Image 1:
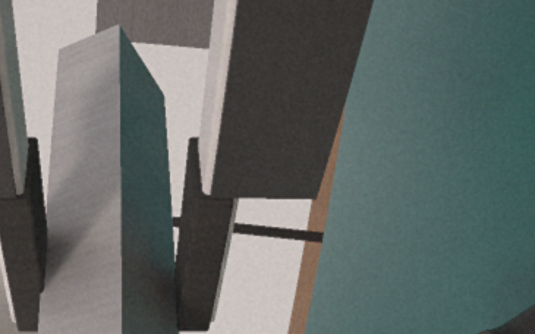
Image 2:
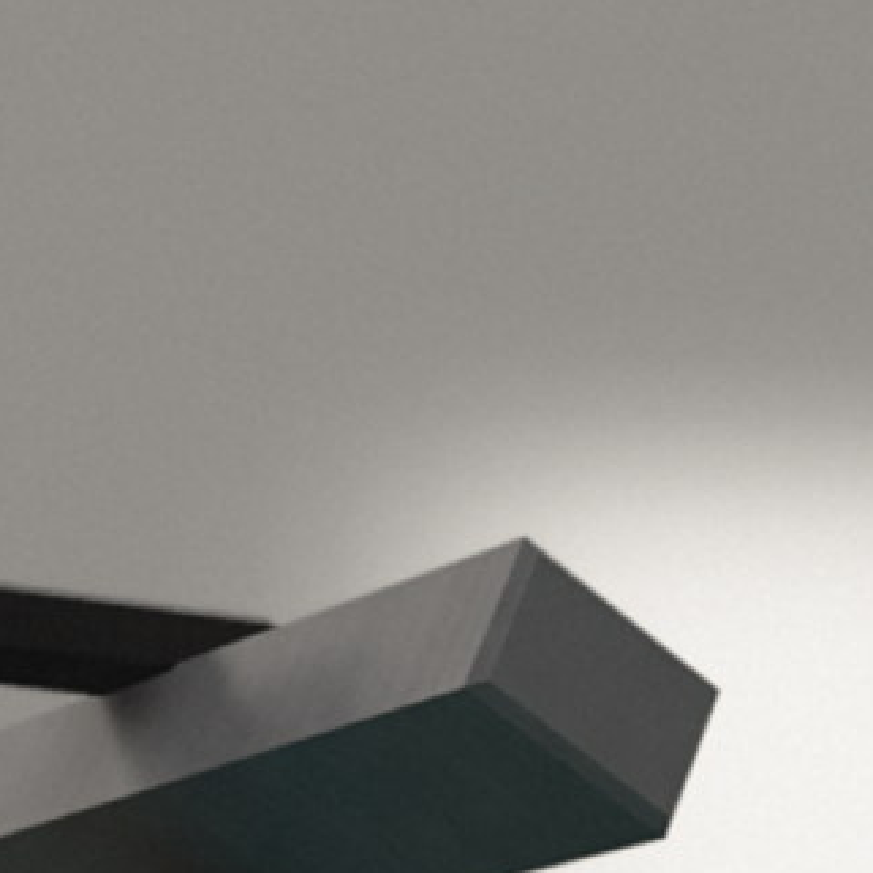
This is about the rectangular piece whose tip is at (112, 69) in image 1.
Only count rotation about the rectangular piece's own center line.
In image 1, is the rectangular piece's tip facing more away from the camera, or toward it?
away
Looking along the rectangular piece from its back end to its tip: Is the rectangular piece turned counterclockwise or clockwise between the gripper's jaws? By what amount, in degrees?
counterclockwise, 27°
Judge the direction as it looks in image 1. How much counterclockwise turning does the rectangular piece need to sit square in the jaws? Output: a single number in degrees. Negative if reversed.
-27
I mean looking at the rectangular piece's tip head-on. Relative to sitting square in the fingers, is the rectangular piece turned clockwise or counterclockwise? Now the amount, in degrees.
clockwise, 27°
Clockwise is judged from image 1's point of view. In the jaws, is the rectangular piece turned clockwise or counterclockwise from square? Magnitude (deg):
counterclockwise, 27°
